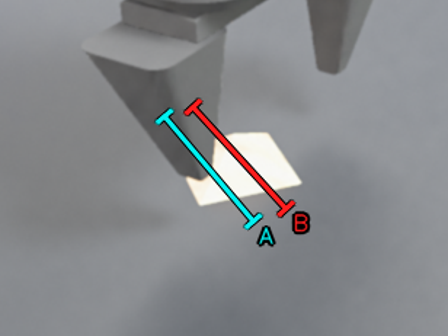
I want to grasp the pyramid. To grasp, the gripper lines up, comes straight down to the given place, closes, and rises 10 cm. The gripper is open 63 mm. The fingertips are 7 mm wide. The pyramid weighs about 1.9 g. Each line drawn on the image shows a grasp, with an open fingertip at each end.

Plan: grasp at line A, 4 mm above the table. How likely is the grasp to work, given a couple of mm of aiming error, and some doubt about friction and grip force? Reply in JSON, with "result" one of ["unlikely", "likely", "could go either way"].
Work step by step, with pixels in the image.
Open fingertips: (164, 116) and (253, 221)
Way in: clear.
The fingers overlap it by 3 mm from their tips.
They meet a corner or a slope.
That's too steep for friction to hold.
Answer: {"result": "unlikely"}
